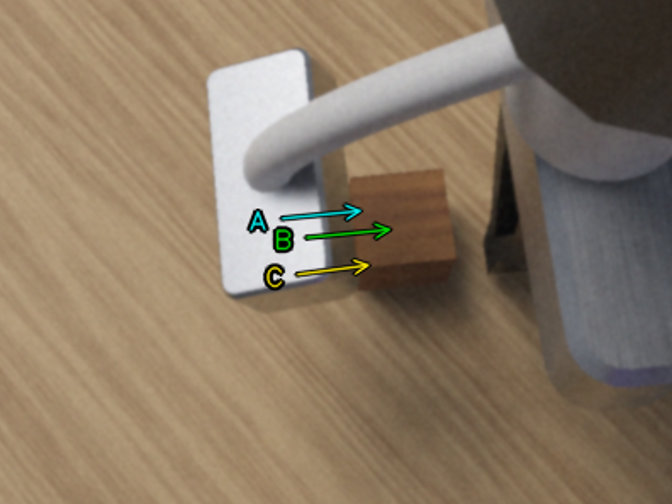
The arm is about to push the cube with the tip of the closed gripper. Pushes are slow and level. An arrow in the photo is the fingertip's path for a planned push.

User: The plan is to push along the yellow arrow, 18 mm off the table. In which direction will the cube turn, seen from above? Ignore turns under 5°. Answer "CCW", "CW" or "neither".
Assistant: CCW
